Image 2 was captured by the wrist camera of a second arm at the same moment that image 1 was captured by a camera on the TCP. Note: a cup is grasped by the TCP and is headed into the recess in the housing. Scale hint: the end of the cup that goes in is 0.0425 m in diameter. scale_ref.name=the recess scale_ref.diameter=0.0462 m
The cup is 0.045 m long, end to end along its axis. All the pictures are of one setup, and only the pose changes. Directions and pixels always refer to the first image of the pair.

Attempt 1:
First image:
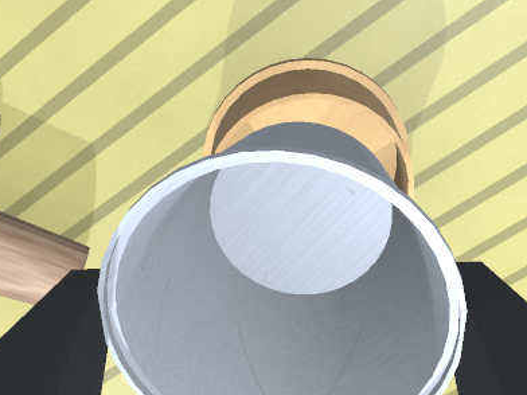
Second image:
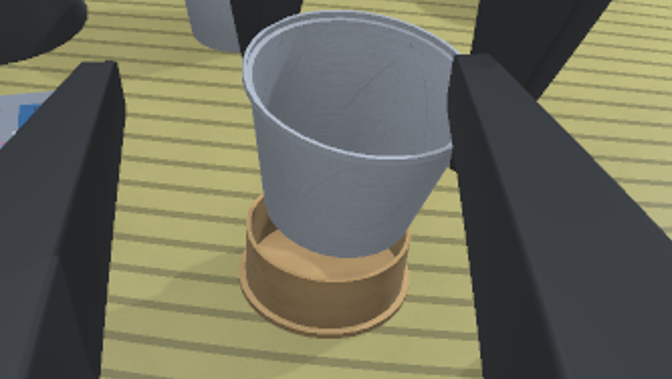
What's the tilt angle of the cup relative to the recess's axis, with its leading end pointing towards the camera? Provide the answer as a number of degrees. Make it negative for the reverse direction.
-2
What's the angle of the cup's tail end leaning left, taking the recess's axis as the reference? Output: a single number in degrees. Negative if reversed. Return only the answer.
7
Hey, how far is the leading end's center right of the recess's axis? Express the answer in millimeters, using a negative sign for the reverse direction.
-3

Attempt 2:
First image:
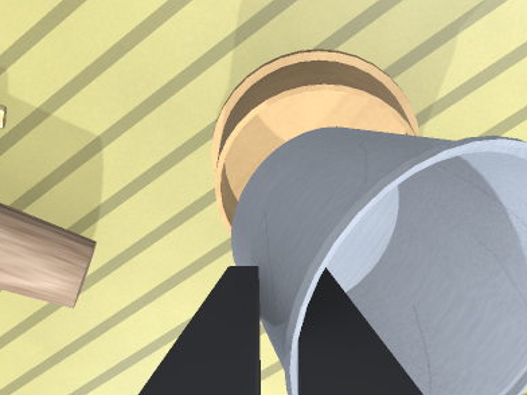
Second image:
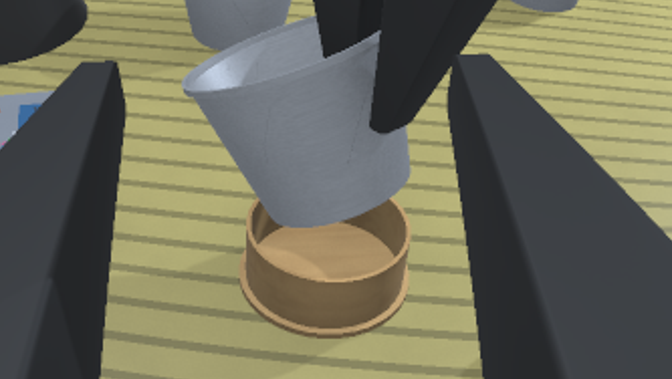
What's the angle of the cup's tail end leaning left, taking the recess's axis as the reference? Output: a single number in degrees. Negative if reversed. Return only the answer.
-27
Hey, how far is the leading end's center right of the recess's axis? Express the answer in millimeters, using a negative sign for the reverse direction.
-1

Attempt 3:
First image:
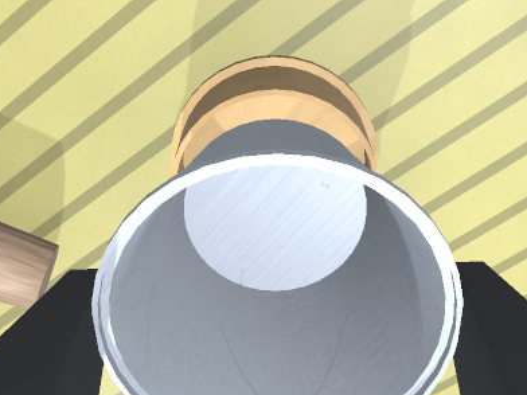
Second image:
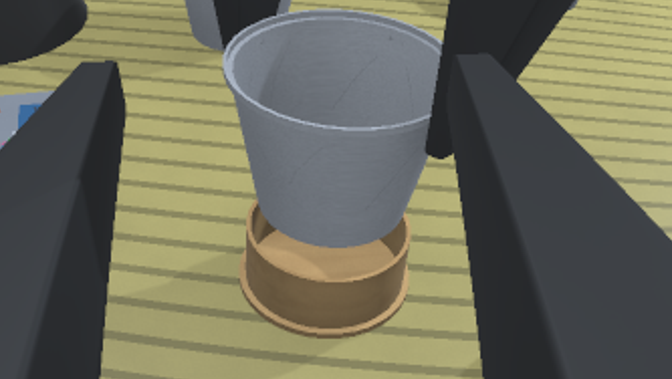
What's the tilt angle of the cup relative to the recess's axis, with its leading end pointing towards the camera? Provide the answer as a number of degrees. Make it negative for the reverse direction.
0
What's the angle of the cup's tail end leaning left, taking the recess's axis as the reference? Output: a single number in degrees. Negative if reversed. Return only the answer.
0
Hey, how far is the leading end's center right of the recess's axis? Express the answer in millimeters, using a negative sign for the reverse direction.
0

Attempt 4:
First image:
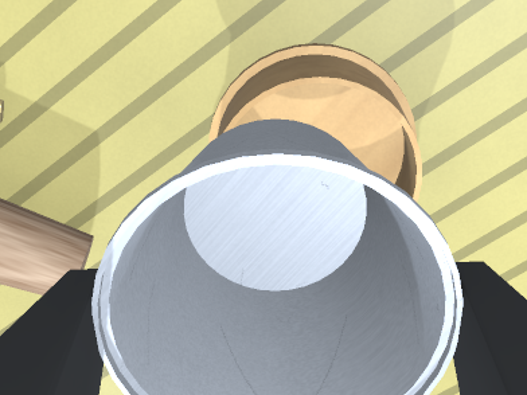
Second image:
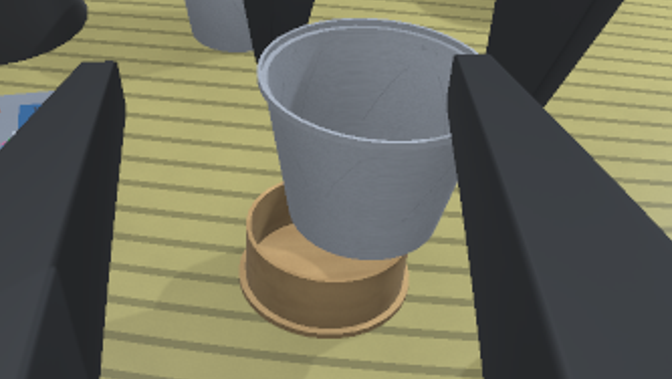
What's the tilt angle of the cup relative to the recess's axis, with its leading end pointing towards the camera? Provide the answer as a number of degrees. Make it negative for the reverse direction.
0
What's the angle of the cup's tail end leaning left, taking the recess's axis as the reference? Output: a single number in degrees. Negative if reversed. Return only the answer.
0
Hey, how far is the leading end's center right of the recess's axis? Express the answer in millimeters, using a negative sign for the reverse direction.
-10

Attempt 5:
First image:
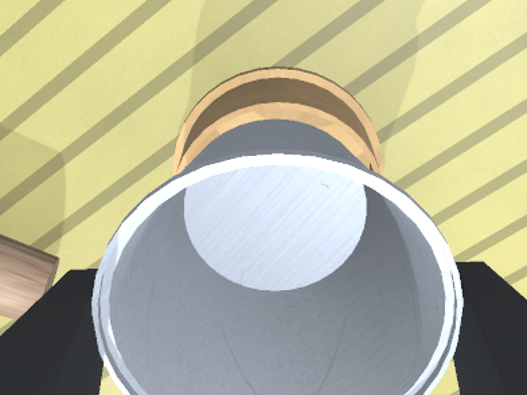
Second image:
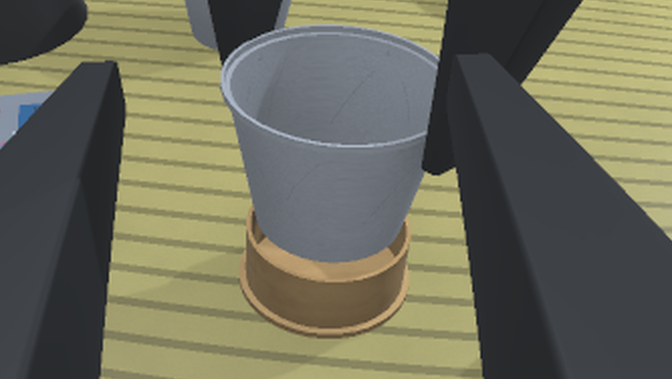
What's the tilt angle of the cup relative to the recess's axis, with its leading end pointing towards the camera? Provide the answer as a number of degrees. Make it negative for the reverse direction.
0
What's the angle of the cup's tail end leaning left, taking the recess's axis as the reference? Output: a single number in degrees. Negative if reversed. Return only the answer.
0
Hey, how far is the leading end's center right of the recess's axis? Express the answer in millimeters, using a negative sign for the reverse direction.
-1

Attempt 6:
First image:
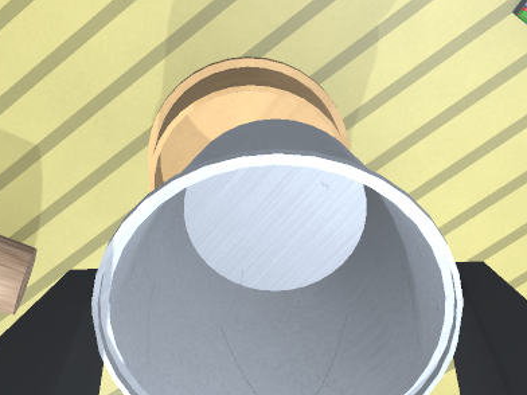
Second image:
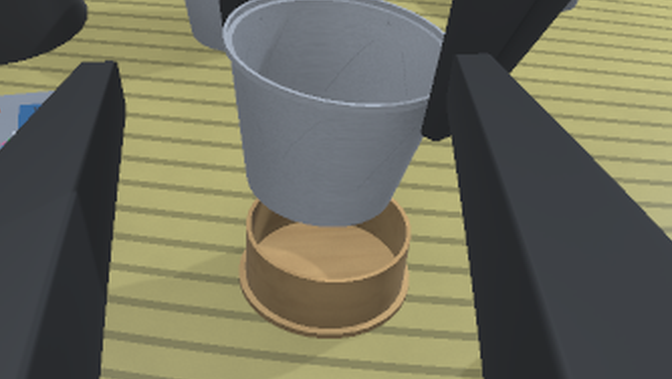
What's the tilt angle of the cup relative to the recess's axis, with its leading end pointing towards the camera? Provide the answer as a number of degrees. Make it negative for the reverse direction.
3
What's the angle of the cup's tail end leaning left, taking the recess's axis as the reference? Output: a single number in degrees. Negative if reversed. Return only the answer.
3
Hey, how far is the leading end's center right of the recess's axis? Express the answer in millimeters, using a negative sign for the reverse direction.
5
